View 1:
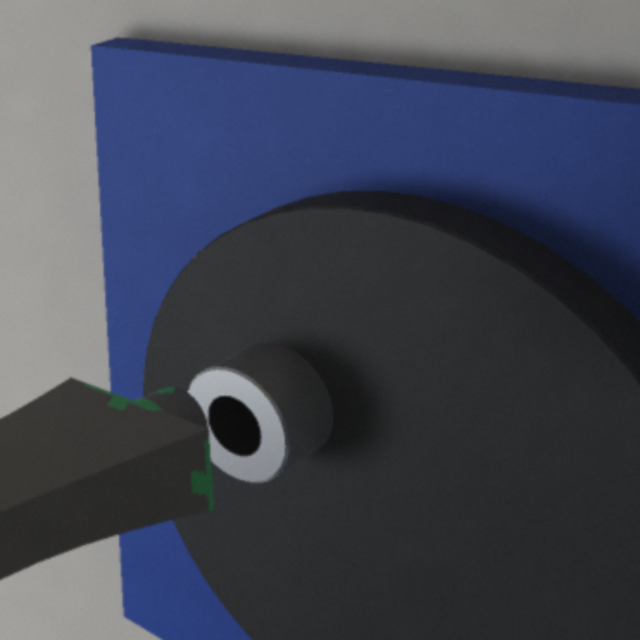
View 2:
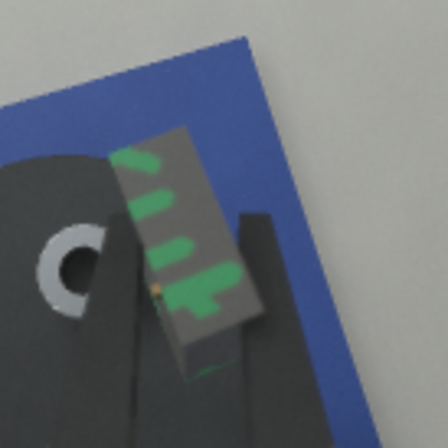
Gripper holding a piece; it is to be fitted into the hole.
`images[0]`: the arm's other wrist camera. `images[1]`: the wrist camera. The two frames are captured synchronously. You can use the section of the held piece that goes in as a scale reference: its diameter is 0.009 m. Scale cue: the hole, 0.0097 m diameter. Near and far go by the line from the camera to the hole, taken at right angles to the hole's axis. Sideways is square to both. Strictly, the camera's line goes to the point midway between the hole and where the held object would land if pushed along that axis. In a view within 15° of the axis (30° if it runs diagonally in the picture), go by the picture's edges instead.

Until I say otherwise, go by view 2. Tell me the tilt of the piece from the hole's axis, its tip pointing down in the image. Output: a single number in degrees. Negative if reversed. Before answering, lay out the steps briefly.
Tip at (186, 307)
50 mm back along its center line: (184, 244)
If it were straight, that would be at (177, 286)
The difference has a component of 41.9 px up in the image
At about 8.25 px/mm, that's 41.9 / 8.25 = 5.1 mm
Its tail end leans asin(5.1 / 50) = 6° that way, so its tip points down in the image
Final answer: 6
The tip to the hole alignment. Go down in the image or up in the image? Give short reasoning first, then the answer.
Tip at (186, 307), hole at (83, 270)
Gap along the axis ≈ 27.8 mm
Pushed straight in, it lands at (189, 314)
Its miss has a component of 43.6 px down in the image
Scale that way ≈ 5.05 px/mm
Offset = 43.6 / 5.05 = 8.6 mm
Final answer: Up
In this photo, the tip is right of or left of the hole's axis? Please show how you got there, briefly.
Tip at (186, 307), hole at (83, 270)
Gap along the axis ≈ 27.8 mm
Pushed straight in, it lands at (189, 314)
Its miss has a component of 106.7 px right
Scale that way ≈ 4.89 px/mm
Offset = 106.7 / 4.89 = 21.8 mm
Final answer: Right
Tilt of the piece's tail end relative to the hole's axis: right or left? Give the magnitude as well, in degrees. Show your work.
Tip at (186, 307)
50 mm back along its center line: (184, 244)
If it were straight, that would be at (177, 286)
The difference has a component of 6.9 px right
At about 8.06 px/mm, that's 6.9 / 8.06 = 0.9 mm
Its tail end leans asin(0.9 / 50) = 1° that way, so its tip points left
Final answer: Right, 1 degree
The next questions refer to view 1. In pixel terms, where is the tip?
(183, 420)
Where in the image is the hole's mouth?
(234, 426)
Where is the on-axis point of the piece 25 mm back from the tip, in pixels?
(20, 488)
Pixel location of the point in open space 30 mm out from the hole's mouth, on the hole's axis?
(93, 509)
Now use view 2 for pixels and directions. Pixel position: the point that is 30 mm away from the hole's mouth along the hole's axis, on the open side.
(61, 255)
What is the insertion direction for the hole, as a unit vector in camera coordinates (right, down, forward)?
[0.02, 0.29, 0.96]
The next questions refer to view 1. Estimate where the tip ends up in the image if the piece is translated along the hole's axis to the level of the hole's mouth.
(320, 342)
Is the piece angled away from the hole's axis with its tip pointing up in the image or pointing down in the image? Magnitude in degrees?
Down, 5 degrees
